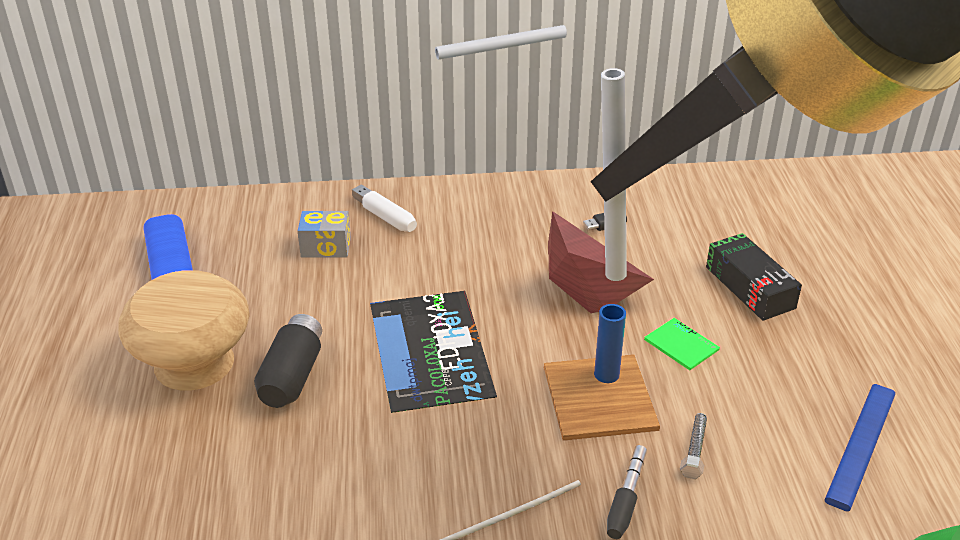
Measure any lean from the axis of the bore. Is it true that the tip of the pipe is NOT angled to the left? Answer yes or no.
yes

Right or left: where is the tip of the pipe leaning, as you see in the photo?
right
